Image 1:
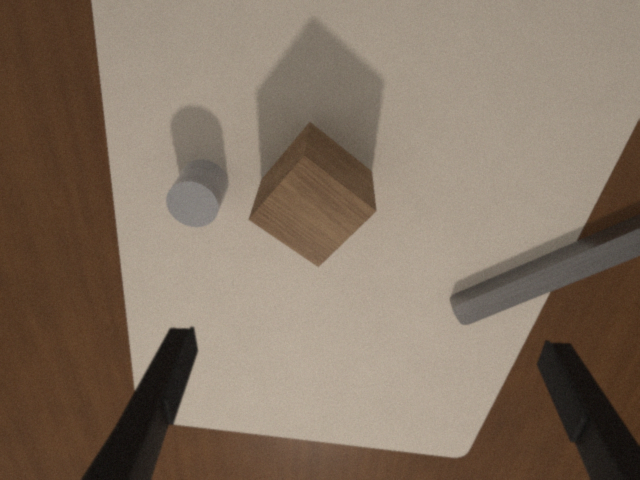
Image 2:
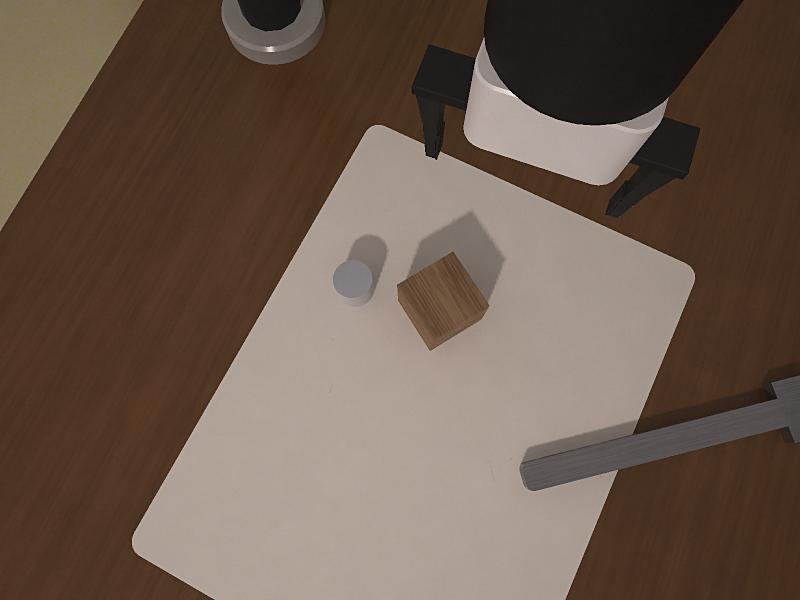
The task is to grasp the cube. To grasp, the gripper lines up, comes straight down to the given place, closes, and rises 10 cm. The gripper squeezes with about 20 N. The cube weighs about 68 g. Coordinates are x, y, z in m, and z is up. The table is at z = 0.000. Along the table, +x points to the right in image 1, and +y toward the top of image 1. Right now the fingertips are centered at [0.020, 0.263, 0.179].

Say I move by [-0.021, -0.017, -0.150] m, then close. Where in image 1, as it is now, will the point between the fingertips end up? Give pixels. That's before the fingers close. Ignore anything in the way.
[314, 164]

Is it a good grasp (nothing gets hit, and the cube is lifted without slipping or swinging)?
No

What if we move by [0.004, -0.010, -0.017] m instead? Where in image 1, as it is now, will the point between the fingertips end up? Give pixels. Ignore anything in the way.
[376, 329]

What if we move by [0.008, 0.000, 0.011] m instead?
[399, 379]

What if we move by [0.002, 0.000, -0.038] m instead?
[367, 261]

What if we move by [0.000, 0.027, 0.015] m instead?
[377, 303]
